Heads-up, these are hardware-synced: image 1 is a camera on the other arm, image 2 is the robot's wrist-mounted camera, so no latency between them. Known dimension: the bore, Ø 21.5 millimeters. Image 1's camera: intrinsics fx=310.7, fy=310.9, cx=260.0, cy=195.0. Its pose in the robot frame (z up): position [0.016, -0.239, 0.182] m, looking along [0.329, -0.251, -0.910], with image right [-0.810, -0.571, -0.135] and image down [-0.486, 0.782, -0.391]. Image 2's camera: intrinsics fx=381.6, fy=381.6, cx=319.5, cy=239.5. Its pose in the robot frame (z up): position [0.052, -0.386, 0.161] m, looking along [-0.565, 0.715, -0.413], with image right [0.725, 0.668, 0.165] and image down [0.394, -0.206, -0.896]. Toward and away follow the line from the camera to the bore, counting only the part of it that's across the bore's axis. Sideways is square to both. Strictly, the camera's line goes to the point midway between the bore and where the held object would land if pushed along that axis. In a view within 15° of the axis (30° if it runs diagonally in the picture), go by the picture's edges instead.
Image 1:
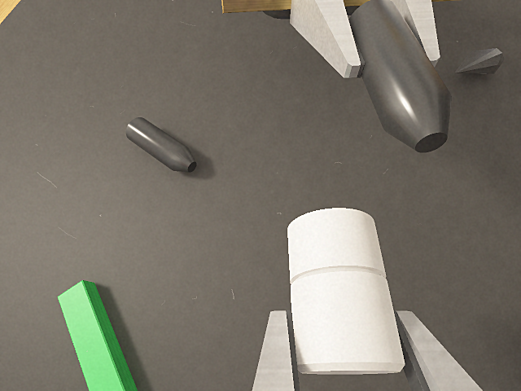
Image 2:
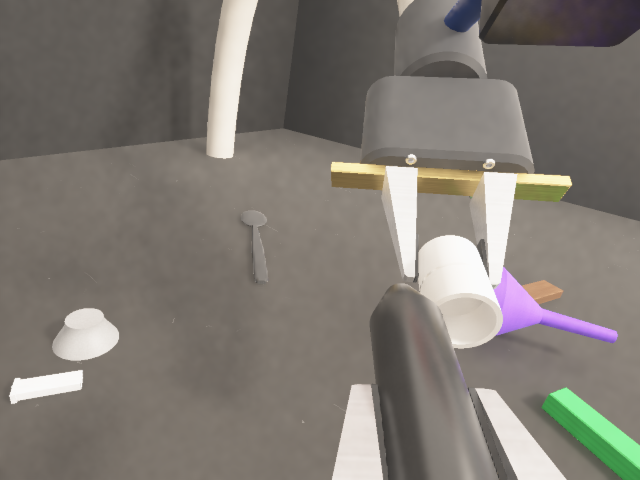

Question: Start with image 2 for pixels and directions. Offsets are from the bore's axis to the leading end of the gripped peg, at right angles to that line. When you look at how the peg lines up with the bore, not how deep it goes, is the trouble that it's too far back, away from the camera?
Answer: No

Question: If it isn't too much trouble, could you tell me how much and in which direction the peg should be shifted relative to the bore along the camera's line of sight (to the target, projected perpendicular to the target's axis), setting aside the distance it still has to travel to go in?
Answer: 27.7 mm away from the camera

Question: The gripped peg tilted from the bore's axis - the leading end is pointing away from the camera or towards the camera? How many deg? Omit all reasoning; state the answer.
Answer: Towards, 2°

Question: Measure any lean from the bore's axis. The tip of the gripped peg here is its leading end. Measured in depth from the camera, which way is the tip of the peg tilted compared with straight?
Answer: Toward the camera

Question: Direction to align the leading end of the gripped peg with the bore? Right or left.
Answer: Right

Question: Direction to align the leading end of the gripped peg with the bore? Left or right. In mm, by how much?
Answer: Right, 17.2 mm

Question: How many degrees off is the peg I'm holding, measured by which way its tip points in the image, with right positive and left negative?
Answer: -5°

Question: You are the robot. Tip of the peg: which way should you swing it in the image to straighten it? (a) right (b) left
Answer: a

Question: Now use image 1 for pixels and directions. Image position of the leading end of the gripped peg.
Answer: [431, 143]

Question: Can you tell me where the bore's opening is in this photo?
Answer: [330, 228]

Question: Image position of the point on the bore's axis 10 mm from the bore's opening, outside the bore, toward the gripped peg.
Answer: [326, 200]

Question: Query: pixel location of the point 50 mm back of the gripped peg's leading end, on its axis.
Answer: [375, 34]

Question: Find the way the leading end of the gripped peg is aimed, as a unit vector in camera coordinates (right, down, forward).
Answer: [0.10, 0.85, -0.52]

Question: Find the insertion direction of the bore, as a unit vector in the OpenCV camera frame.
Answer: [0.00, 0.85, -0.52]

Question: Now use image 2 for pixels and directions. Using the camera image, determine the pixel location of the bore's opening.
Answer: [462, 321]

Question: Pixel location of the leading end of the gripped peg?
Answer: [399, 294]

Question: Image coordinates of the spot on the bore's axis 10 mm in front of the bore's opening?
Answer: [468, 344]

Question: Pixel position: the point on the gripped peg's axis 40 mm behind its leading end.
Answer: [429, 427]

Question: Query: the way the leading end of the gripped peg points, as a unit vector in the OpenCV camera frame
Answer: [0.03, -0.53, 0.85]

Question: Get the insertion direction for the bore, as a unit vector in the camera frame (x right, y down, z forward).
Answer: [0.13, -0.52, 0.84]

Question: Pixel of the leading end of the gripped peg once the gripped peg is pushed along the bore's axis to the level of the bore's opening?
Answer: [397, 264]

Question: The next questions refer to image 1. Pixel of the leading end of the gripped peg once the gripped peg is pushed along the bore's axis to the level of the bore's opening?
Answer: [448, 190]
